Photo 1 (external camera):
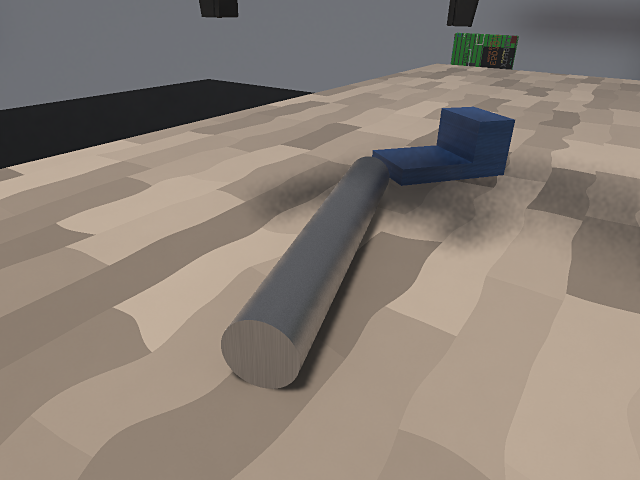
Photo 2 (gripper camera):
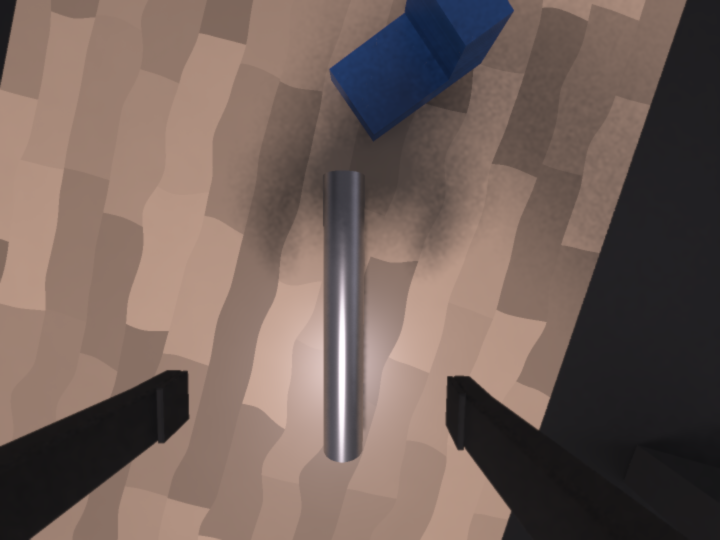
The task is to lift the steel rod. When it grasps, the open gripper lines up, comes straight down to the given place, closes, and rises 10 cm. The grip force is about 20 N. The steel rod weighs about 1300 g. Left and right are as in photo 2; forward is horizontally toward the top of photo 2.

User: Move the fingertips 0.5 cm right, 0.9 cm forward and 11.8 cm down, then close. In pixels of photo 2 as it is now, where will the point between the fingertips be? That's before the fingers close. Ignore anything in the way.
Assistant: (346, 311)

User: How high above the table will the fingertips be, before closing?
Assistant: 0.7 cm

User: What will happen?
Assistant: It's held firmly, and lifts cleanly.
